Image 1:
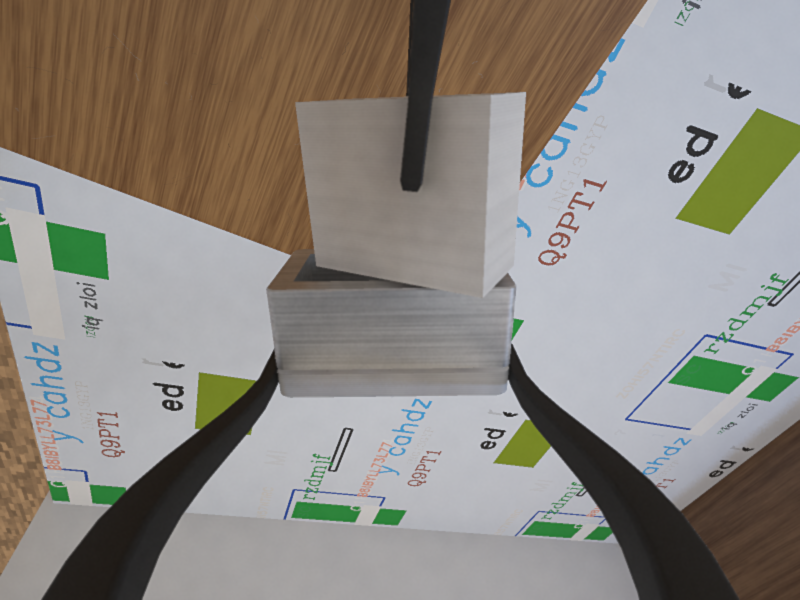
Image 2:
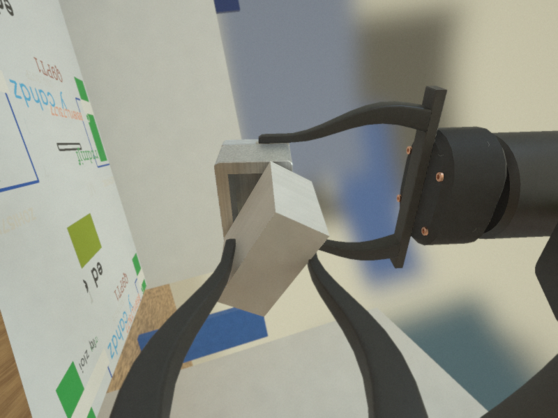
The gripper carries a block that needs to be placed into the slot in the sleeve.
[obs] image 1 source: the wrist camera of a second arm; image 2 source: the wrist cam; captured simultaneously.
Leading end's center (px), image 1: [412, 266]
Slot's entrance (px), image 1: [392, 265]
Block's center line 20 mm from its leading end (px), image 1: [410, 192]
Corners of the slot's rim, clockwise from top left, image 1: [310, 254], [475, 252], [490, 279], [293, 281]
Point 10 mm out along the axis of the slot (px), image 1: [391, 231]
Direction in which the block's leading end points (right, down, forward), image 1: [0.04, 0.90, 0.42]
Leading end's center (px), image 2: [265, 211]
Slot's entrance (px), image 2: [256, 219]
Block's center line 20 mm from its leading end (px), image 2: [267, 235]
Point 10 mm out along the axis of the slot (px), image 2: [256, 230]
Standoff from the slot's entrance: 1 mm
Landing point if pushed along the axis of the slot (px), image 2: [265, 209]
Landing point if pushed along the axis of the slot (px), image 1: [412, 270]
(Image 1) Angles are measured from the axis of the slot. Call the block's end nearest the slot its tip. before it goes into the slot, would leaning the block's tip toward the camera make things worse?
no
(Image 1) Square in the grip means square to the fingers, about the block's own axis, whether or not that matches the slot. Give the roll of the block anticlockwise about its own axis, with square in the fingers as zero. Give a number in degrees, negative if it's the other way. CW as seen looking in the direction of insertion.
-31
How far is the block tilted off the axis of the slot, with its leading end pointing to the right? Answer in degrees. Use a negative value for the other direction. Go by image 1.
2
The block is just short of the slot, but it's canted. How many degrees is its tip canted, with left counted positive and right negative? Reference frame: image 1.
-2°
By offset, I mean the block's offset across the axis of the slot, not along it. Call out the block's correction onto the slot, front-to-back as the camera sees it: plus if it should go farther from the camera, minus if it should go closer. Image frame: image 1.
+5 mm
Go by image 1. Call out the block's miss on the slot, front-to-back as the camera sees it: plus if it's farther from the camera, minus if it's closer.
-5 mm
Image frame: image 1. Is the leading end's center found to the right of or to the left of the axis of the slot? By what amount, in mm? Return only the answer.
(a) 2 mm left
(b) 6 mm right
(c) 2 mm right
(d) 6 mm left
b
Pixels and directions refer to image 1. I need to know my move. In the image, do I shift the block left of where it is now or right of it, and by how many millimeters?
Left of it, 6 mm
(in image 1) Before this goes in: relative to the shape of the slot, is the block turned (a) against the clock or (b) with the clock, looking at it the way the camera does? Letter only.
b
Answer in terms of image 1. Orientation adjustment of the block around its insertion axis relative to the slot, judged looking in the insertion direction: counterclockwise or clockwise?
counterclockwise
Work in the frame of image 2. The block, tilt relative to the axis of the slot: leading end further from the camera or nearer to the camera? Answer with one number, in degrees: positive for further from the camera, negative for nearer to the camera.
-1
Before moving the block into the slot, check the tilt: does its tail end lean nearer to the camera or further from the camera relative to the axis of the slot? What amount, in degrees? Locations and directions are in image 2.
1° further
